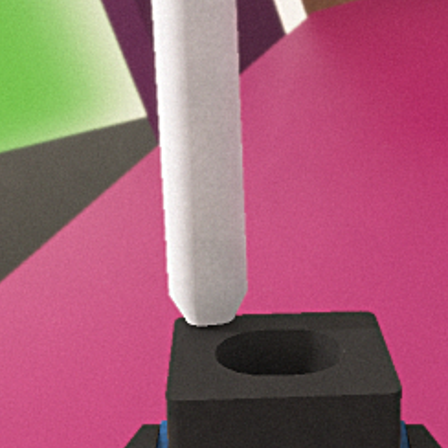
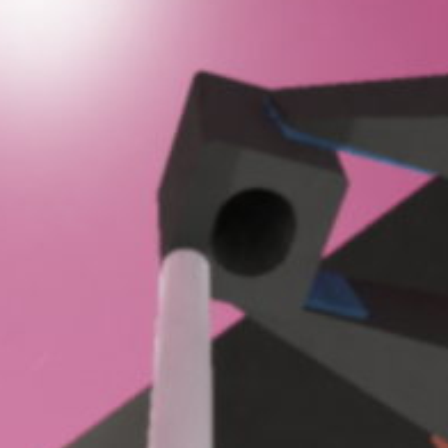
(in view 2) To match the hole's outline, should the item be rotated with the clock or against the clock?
with

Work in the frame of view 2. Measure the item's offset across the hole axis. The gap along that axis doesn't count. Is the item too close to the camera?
No.

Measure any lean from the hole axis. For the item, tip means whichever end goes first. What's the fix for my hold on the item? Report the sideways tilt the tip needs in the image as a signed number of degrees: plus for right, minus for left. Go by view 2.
-3°

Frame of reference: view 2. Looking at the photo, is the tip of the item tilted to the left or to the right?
To the right.

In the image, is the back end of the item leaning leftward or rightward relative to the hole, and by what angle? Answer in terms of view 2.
Leftward, 3°

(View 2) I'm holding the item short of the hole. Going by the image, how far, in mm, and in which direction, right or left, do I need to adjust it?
12.4 mm, right

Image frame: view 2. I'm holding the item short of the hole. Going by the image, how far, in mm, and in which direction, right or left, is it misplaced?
12.4 mm, left

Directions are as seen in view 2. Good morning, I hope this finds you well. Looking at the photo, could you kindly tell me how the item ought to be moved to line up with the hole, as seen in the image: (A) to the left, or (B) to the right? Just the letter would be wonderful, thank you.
B
